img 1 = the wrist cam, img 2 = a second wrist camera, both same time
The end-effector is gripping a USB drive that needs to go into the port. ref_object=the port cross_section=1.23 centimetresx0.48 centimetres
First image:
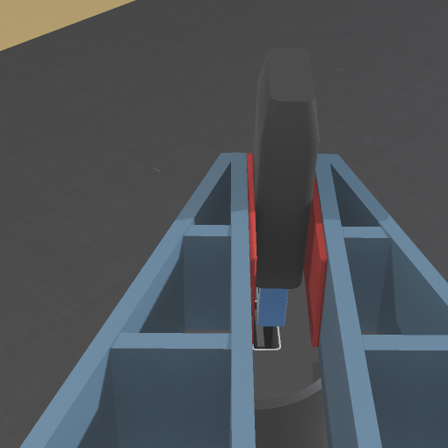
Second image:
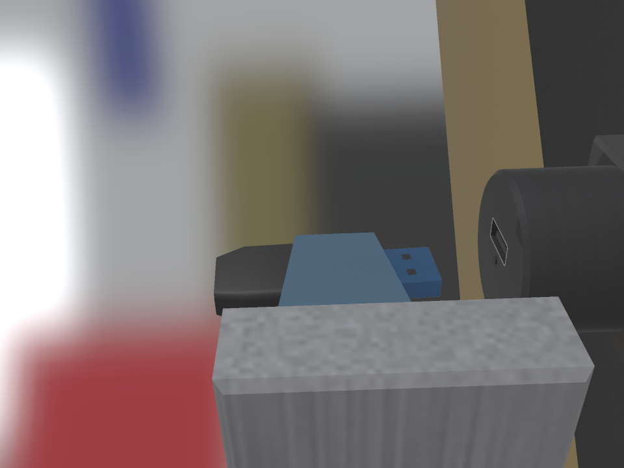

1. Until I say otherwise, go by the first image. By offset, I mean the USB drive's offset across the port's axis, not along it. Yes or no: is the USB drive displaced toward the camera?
Yes
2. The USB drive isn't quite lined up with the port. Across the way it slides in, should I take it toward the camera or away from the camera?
away
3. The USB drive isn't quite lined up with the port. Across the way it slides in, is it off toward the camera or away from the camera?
toward
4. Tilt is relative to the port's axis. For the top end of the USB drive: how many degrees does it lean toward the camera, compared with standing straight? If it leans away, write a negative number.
+4°
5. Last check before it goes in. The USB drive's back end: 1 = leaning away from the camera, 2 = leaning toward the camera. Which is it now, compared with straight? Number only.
2
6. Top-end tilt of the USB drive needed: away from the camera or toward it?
The top end needs tilting 4° away from the camera.
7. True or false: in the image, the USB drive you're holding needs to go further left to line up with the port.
True
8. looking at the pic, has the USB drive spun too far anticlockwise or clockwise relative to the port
clockwise
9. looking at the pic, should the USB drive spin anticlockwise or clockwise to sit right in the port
anticlockwise
